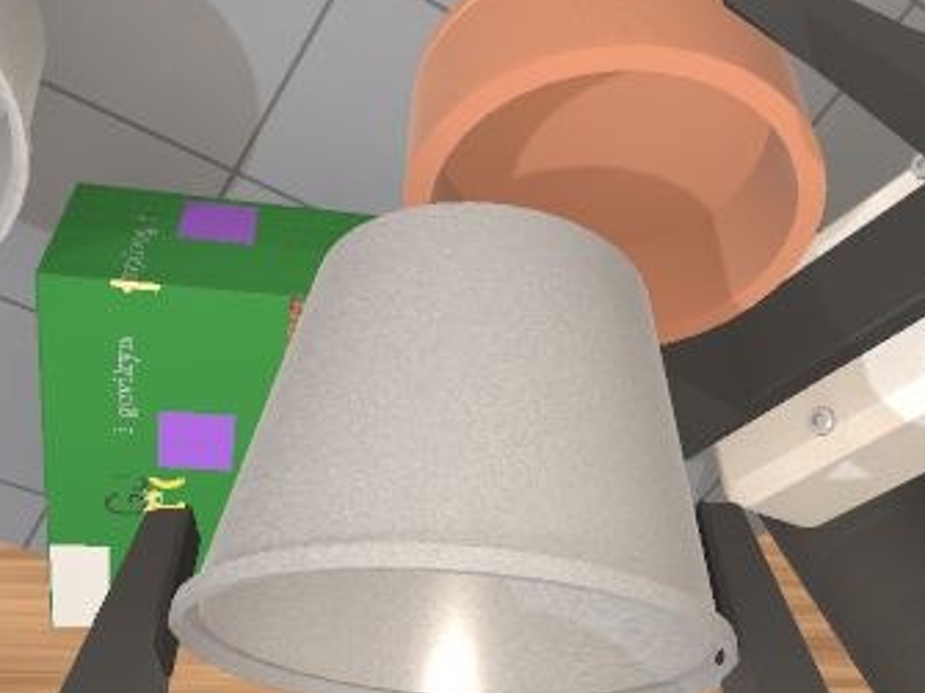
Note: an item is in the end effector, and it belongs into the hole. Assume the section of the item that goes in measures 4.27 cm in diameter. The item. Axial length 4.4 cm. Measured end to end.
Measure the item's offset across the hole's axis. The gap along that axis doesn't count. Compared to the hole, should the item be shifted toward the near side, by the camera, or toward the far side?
Toward the near side, 8.2 mm.
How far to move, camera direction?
8.2 mm toward the camera.
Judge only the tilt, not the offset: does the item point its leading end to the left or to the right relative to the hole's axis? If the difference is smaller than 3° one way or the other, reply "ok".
Right
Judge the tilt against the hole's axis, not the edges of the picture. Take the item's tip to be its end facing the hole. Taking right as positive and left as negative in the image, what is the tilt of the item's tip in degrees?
4°
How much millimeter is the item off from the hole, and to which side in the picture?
17.1 mm to the left
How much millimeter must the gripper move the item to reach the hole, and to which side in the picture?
17.1 mm to the right
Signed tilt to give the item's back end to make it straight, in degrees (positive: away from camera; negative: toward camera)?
-8°
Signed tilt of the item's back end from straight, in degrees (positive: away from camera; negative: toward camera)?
+8°
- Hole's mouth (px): [612, 221]
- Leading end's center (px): [482, 306]
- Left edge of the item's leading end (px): [320, 303]
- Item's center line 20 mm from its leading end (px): [470, 448]
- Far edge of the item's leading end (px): [494, 385]
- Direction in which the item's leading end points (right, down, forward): [0.05, -0.82, 0.57]
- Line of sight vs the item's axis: 57°
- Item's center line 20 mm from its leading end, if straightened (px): [480, 436]
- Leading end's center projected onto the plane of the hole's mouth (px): [482, 271]
